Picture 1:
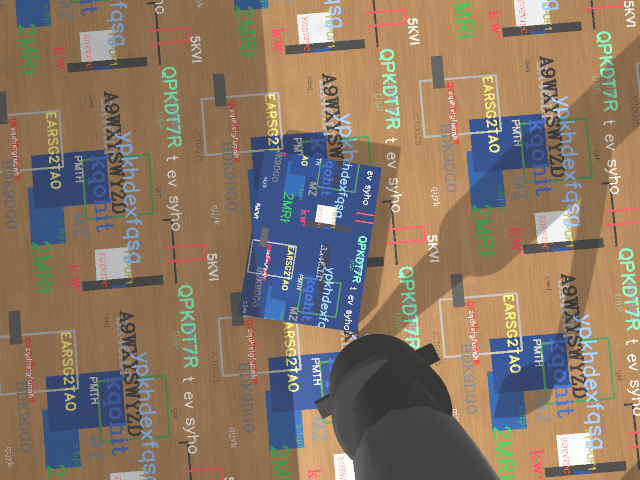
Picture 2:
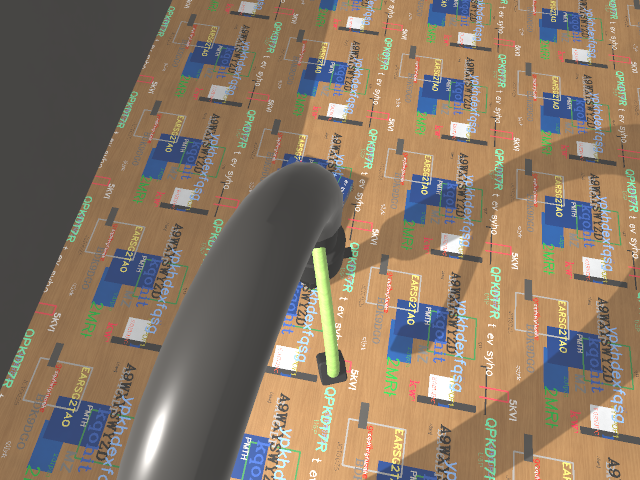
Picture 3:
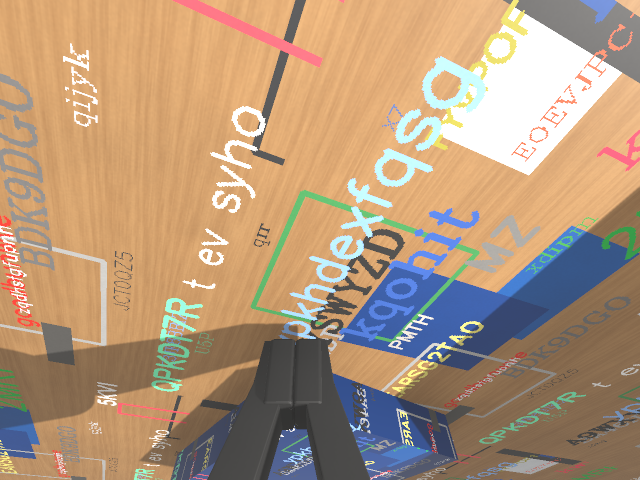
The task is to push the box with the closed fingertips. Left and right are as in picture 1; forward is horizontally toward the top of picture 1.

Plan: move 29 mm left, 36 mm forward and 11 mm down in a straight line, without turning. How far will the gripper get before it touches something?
About 10 mm
